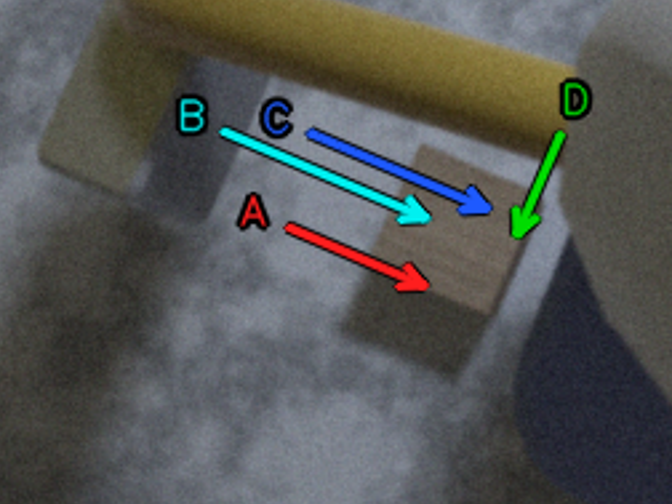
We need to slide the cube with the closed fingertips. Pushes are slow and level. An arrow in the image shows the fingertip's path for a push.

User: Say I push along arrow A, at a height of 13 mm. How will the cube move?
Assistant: It slides, and turns counterclockwise by about 35° (seen from above).
